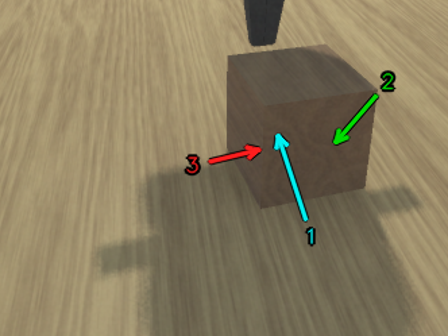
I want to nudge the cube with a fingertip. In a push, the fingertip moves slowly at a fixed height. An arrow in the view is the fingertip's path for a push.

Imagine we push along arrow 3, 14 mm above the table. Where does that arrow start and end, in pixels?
From [210, 161] to [258, 149]

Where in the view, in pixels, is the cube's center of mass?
[295, 121]

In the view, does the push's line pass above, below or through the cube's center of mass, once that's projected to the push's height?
Through it

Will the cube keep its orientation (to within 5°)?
Yes.
